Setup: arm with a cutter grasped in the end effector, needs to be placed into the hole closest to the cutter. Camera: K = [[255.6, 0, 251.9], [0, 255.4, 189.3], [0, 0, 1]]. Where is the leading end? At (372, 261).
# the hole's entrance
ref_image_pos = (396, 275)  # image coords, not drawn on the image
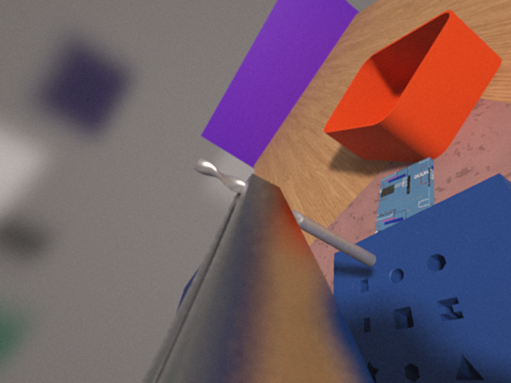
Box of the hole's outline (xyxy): [389, 268, 403, 282]
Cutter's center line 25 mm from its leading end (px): (318, 231)
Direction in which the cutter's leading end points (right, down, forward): [0.86, 0.49, 0.14]
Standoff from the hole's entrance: 12.9 mm
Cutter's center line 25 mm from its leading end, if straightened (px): (321, 230)
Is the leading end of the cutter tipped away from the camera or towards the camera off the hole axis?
Towards
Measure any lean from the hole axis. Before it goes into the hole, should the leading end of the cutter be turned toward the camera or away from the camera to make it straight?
away
